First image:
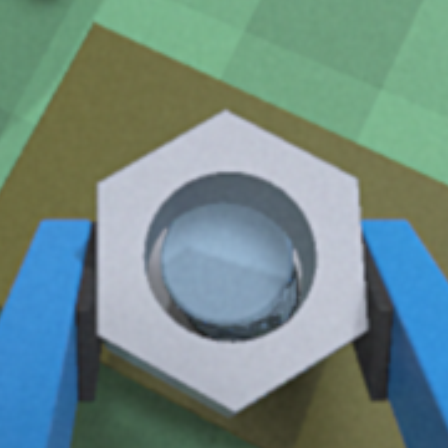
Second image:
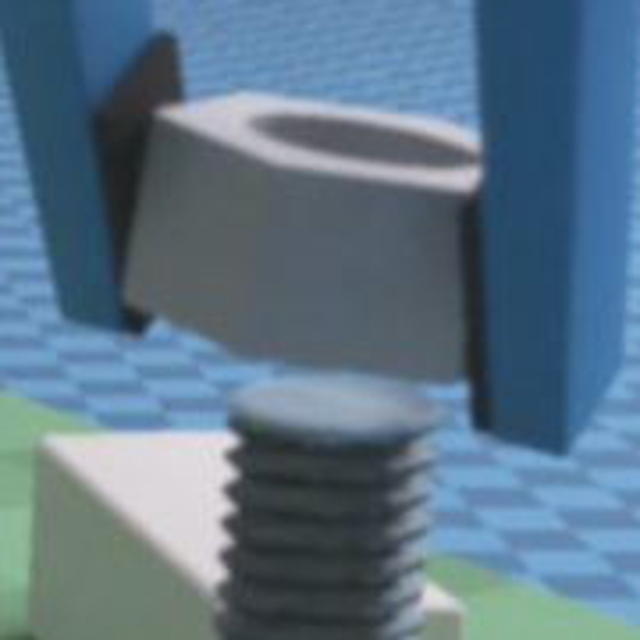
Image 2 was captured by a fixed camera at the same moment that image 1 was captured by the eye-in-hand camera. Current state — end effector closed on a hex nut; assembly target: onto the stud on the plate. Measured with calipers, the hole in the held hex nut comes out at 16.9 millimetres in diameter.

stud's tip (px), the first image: [225, 257]
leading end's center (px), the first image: [224, 278]
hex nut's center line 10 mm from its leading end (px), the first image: [228, 261]
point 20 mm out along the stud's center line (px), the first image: [211, 224]
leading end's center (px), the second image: [325, 328]
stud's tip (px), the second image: [335, 398]
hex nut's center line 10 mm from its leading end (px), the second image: [353, 191]
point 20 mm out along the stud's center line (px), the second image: [357, 122]
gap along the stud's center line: 5.8 mm
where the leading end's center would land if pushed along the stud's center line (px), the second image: [318, 407]
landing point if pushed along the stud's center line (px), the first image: [227, 285]

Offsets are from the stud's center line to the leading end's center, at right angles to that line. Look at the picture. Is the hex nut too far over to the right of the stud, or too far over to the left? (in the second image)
left

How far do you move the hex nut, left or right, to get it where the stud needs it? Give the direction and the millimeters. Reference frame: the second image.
1.1 mm right

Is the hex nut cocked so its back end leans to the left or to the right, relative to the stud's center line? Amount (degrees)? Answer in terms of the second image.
right, 7°

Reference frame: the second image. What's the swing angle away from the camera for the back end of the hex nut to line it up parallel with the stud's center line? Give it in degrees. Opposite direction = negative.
1

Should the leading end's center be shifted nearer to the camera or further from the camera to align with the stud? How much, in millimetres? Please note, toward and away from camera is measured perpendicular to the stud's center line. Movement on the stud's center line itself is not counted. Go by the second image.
further, 3.1 mm
